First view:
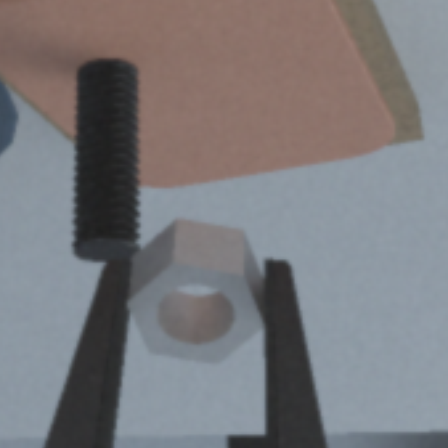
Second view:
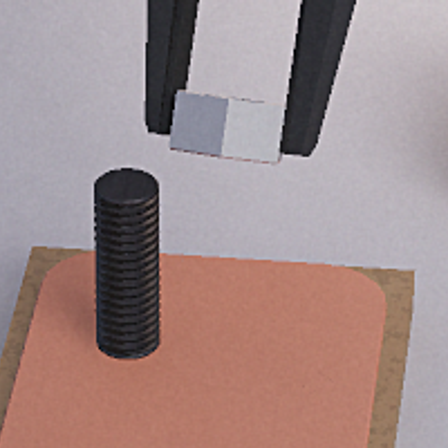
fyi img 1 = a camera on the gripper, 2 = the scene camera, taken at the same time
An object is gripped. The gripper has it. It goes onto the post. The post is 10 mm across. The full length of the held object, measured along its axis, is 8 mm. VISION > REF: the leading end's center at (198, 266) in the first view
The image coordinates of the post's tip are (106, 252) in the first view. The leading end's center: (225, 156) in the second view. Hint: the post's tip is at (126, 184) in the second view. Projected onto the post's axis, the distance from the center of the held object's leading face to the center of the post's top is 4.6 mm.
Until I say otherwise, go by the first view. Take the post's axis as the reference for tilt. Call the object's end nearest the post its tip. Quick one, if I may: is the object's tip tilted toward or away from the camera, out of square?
Away

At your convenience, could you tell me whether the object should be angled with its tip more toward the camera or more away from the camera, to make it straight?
Toward

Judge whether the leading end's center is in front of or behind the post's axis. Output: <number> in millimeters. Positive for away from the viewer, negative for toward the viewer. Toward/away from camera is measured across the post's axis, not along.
-6.8

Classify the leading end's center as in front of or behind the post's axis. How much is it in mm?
In front, 6.8 mm

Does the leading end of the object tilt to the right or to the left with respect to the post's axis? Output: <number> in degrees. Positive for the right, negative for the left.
5.2
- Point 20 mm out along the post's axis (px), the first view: (105, 405)
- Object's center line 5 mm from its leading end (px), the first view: (196, 294)
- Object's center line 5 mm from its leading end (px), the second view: (230, 122)
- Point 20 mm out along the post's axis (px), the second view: (125, 65)
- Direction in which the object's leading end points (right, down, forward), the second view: [-0.14, 0.98, 0.16]
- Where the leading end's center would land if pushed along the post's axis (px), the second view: (224, 183)
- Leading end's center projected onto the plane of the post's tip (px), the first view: (197, 233)
